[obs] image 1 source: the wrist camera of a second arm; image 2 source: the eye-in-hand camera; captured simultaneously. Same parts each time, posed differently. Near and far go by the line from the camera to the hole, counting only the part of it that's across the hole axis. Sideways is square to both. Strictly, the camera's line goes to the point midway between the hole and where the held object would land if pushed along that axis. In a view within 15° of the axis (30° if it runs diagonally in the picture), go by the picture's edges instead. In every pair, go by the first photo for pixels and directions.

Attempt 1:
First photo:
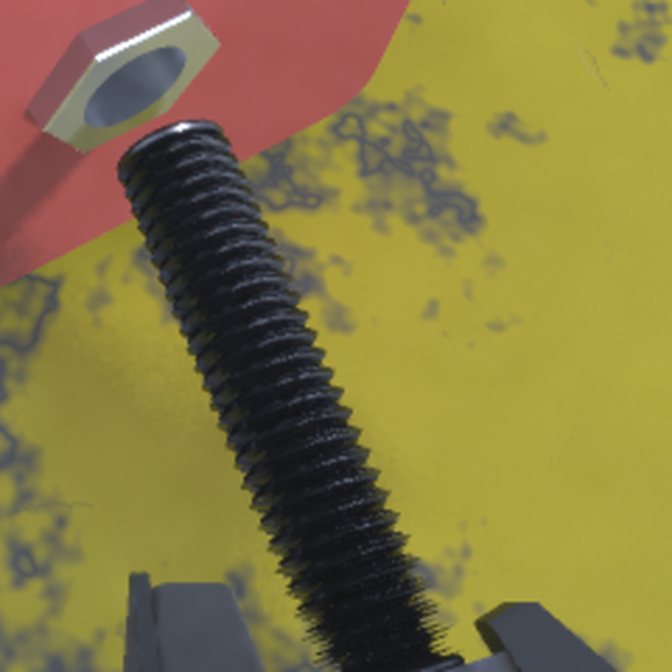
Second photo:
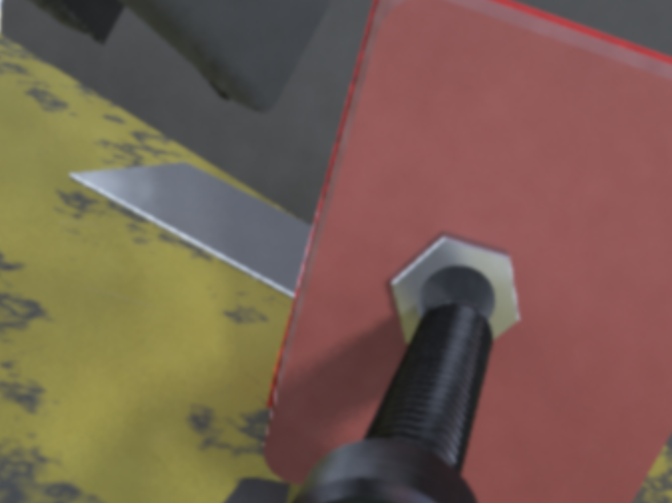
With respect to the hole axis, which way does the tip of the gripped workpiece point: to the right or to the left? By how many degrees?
Right, 11.3°

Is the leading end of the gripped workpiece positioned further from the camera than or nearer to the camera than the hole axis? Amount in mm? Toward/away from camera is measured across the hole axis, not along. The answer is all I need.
Further, 3.2 mm

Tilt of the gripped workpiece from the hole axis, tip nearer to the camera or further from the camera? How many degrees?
Further, 5.6°
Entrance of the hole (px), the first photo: [135, 88]
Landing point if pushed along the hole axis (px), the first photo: [133, 100]
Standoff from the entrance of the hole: 8.9 mm

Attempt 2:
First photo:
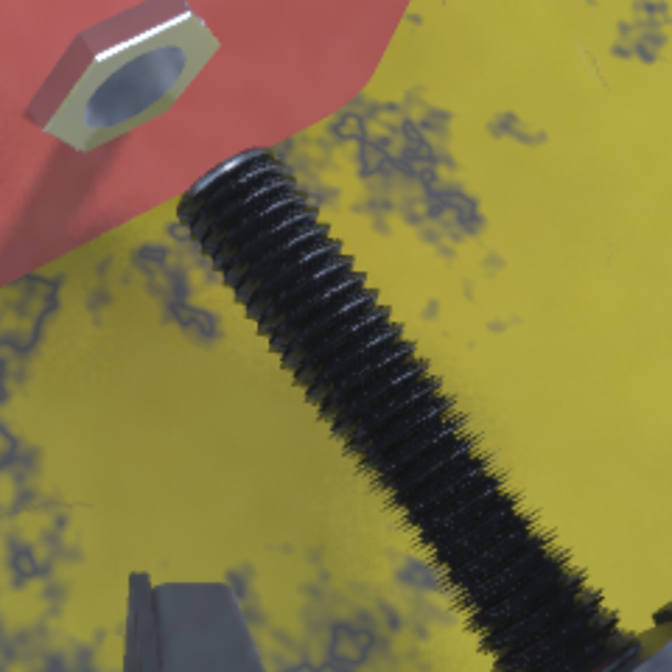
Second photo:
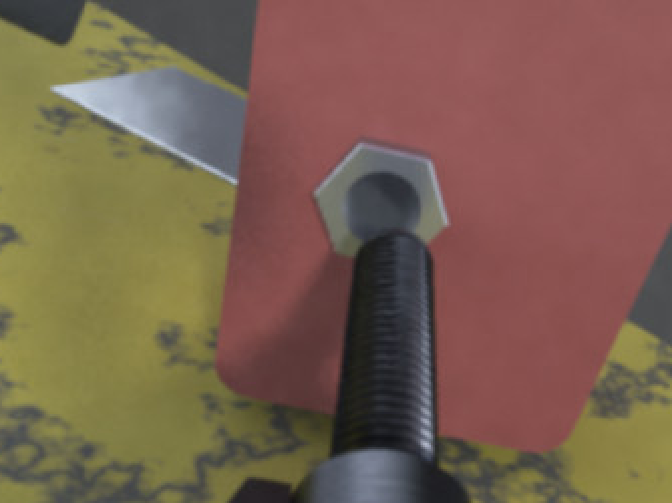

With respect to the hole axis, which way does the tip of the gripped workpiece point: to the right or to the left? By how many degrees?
Right, 0.5°

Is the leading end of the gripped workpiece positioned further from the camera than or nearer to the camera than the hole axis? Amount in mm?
Further, 4.1 mm

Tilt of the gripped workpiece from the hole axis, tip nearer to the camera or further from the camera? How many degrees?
Nearer, 0.7°
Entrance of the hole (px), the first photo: [135, 88]
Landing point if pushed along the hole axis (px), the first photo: [154, 88]
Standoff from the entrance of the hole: 16.7 mm

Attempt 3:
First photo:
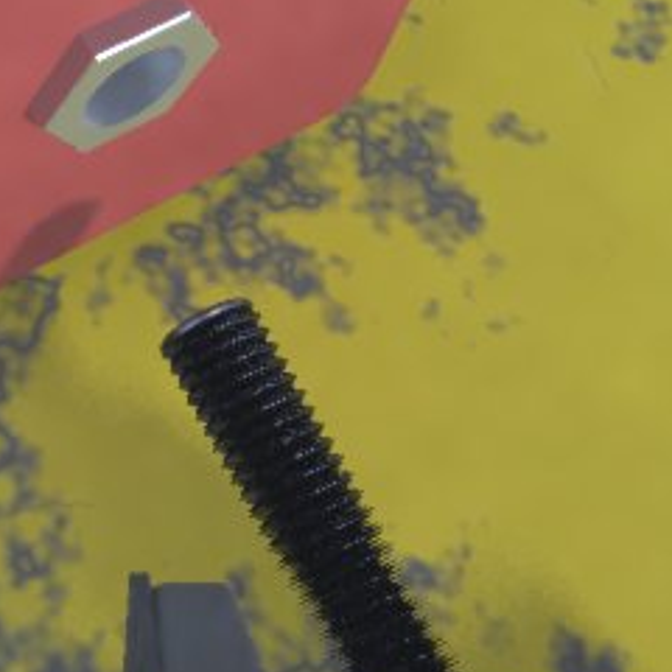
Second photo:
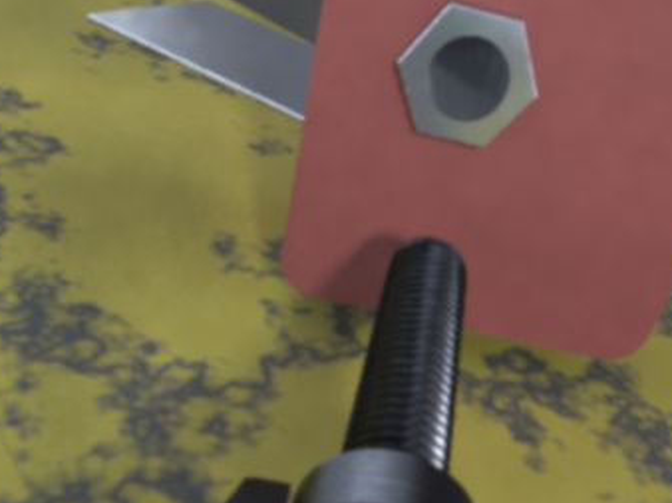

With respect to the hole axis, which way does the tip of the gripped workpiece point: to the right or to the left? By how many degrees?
Right, 4.8°

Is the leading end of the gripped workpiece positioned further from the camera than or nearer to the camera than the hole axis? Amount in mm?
Further, 27.2 mm

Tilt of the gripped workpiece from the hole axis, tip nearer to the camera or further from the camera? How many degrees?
Further, 1.9°
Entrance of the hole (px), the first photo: [135, 88]
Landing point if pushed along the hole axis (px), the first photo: [112, 189]
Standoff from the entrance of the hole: 25.8 mm

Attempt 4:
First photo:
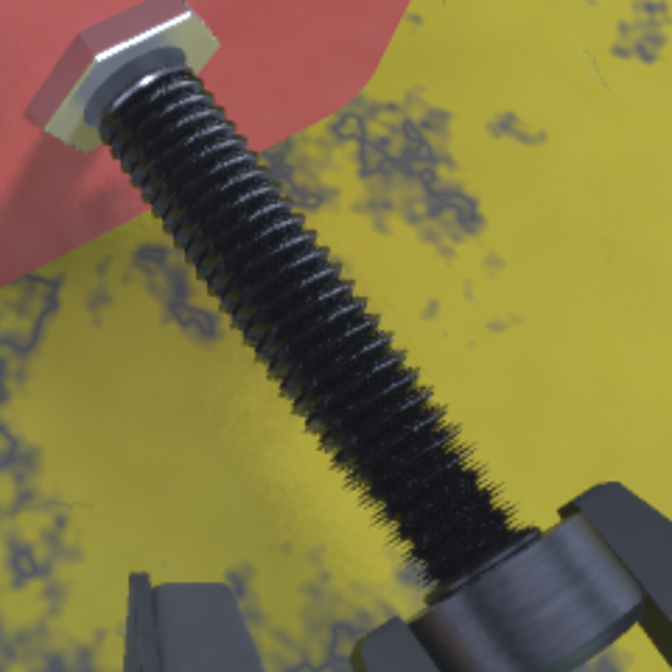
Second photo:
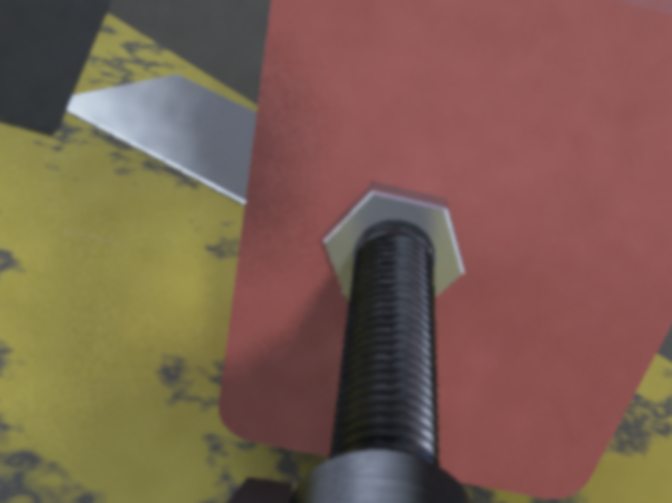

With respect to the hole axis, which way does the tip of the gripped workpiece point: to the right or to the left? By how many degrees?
0.0°

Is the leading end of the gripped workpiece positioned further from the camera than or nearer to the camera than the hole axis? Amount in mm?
0.0 mm

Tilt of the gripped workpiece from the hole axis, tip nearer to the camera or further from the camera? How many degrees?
0.0°
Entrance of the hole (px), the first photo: [135, 88]
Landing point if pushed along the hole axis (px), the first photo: [135, 88]
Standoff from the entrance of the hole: 2.2 mm

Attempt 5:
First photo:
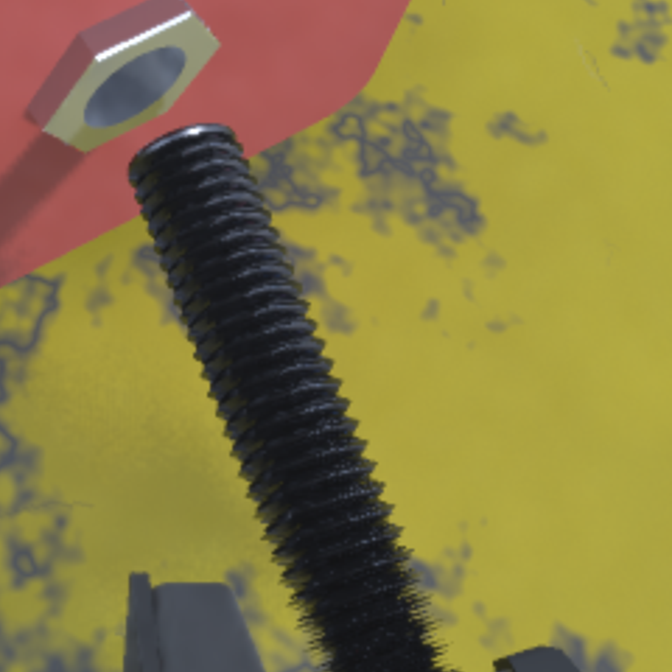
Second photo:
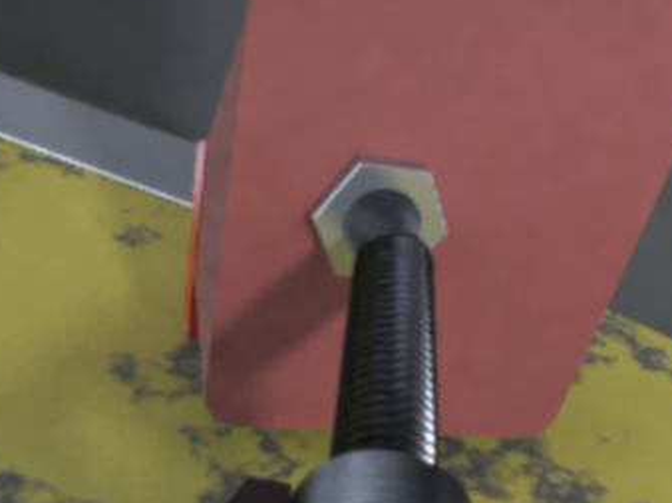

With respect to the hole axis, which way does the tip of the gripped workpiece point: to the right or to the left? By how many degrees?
Right, 12.9°

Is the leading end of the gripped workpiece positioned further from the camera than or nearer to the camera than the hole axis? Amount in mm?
Further, 2.4 mm
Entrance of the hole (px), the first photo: [135, 88]
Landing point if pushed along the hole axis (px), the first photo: [138, 94]
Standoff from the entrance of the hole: 10.5 mm

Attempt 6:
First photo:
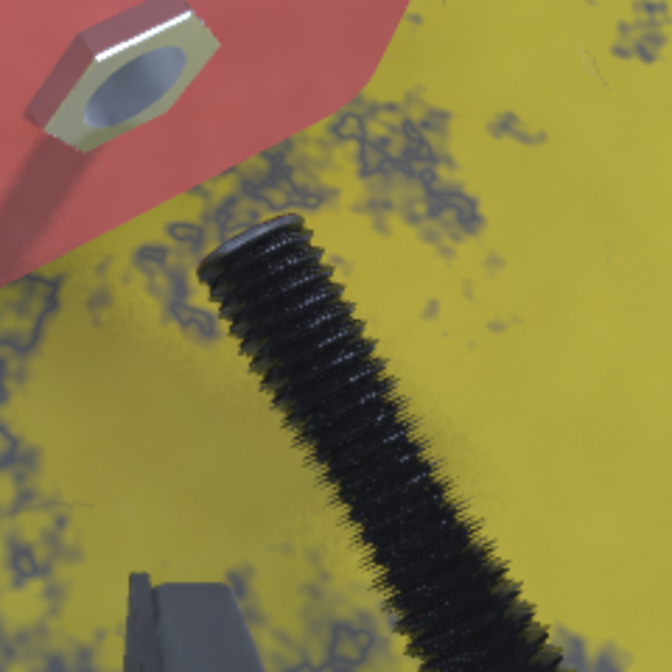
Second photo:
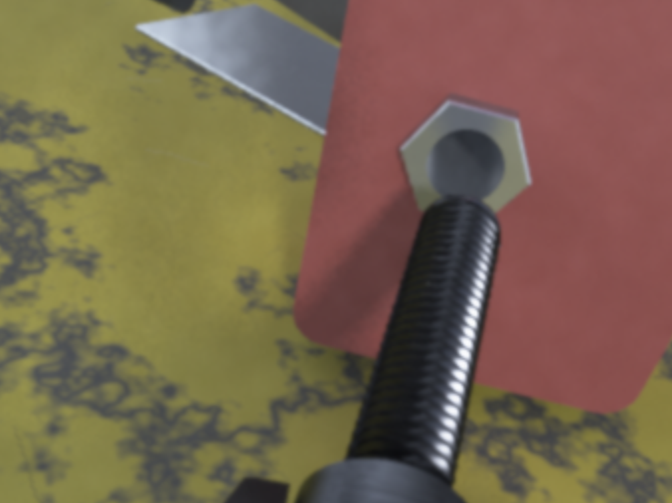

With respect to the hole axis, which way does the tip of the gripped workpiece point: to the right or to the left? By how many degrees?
Right, 6.0°

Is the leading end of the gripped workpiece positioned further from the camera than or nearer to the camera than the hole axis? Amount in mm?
0.0 mm

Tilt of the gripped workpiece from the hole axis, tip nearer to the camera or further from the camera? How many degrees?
Nearer, 2.8°
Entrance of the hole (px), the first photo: [135, 88]
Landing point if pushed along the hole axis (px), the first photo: [135, 87]
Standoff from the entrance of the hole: 26.6 mm
